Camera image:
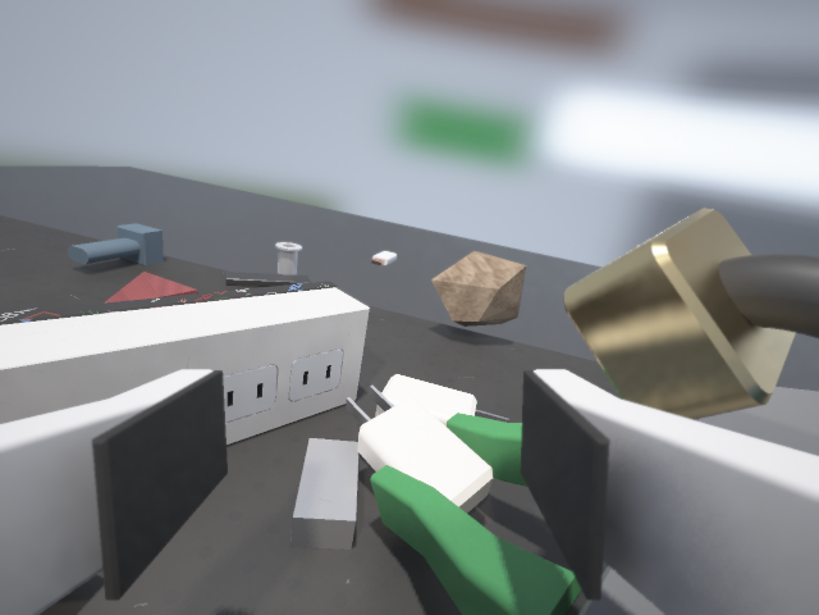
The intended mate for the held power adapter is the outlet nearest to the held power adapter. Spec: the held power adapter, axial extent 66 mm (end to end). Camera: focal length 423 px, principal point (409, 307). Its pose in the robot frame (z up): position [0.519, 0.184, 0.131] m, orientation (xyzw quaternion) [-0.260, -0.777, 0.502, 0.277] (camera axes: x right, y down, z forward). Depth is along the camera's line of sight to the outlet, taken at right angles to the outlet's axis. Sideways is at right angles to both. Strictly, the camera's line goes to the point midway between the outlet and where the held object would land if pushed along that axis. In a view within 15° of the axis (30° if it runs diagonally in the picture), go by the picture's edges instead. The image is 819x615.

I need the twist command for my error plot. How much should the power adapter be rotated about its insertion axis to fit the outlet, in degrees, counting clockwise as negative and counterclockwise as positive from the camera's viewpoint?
-11°
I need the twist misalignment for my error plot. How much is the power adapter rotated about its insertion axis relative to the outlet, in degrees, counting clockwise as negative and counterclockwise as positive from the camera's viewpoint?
11°
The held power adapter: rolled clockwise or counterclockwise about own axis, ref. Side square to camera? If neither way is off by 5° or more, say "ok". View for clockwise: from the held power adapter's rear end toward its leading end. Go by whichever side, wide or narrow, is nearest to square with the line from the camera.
clockwise
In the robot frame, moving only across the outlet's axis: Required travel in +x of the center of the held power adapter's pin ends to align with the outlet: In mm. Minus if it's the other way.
5.3
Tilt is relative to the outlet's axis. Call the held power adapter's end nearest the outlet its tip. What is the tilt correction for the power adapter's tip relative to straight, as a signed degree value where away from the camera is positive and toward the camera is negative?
+5°
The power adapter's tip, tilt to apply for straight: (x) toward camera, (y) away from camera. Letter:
y
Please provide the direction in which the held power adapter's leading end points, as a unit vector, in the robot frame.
[0.00, -0.99, 0.12]
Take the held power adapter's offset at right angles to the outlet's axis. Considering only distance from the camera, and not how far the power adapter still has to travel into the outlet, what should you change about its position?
Move it closer to the camera
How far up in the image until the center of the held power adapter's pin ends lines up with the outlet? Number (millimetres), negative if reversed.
-4.7
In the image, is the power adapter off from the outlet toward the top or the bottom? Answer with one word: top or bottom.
top
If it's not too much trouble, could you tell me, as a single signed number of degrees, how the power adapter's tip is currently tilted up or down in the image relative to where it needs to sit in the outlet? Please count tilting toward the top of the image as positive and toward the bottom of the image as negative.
+5°
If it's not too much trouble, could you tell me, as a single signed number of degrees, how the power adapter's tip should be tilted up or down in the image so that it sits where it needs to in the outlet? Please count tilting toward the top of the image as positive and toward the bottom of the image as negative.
-5°
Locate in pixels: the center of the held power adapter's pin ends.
(358, 396)
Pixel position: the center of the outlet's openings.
(317, 374)
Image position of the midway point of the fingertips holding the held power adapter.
(424, 464)
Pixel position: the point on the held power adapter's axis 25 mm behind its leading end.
(394, 432)
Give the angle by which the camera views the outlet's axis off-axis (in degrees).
45
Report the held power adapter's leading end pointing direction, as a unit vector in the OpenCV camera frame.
[-0.66, -0.47, 0.59]
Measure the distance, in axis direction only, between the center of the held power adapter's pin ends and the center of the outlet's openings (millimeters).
25.5
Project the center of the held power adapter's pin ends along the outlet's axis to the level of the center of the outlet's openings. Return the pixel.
(326, 370)
